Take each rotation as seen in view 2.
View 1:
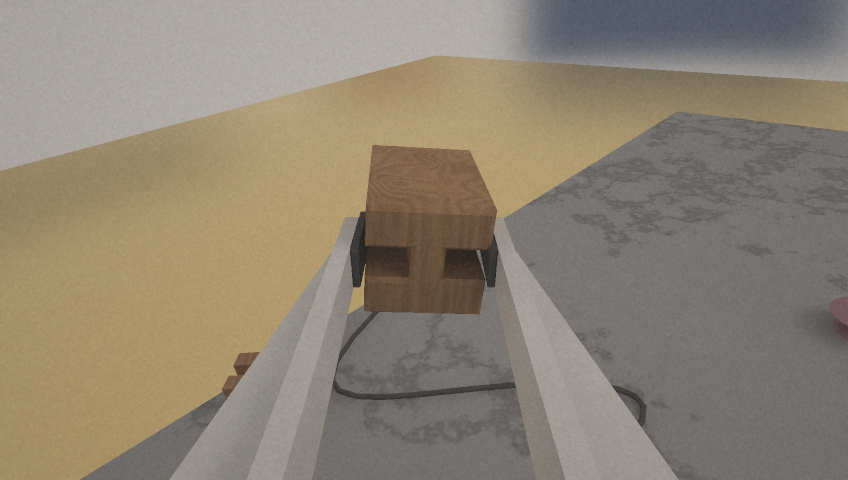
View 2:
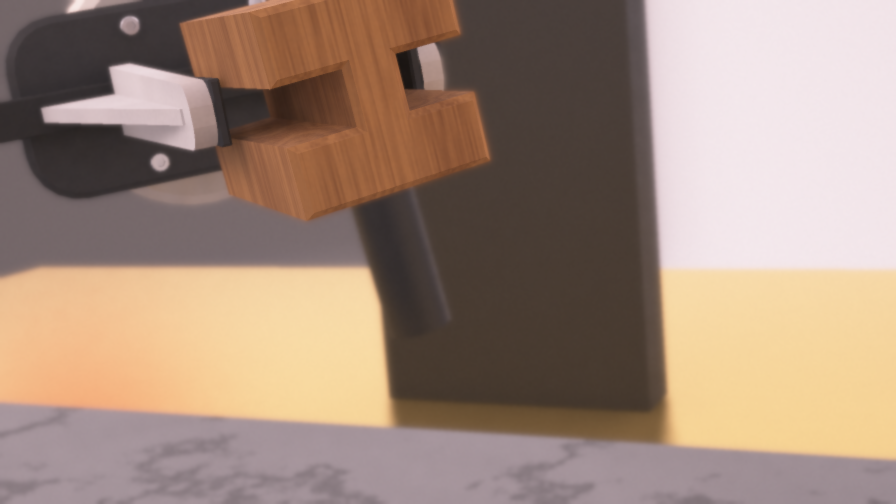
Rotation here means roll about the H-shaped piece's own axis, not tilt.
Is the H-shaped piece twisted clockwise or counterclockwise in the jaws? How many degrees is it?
Counterclockwise, 4°
